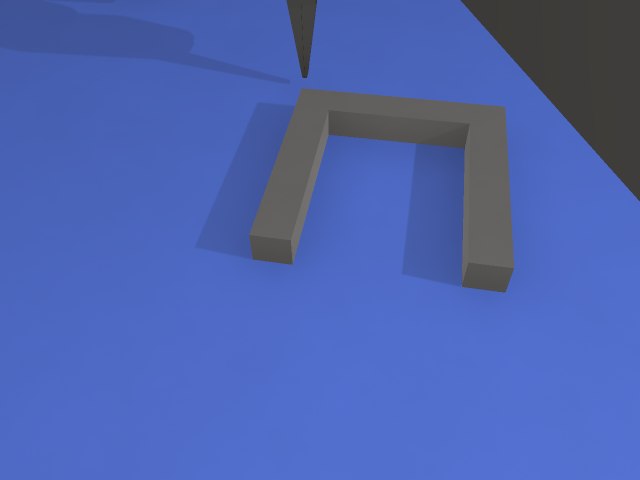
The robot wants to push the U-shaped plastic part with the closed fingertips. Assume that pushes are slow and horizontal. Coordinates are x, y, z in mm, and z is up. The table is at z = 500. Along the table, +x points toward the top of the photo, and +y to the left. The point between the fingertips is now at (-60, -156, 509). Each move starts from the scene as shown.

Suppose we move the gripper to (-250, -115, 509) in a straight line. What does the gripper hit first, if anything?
Nothing

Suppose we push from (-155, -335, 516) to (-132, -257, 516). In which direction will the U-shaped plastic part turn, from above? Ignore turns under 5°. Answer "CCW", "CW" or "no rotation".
CCW

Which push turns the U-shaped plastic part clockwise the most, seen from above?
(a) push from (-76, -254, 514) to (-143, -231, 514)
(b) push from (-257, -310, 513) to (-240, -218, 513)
(b)

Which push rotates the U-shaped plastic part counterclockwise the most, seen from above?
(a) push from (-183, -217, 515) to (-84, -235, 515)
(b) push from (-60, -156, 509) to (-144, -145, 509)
(b)

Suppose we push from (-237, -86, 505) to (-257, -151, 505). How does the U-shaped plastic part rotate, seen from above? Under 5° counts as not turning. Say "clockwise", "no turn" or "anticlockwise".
anticlockwise

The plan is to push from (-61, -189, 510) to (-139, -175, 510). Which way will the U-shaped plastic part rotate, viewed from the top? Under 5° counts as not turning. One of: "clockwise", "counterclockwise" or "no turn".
counterclockwise
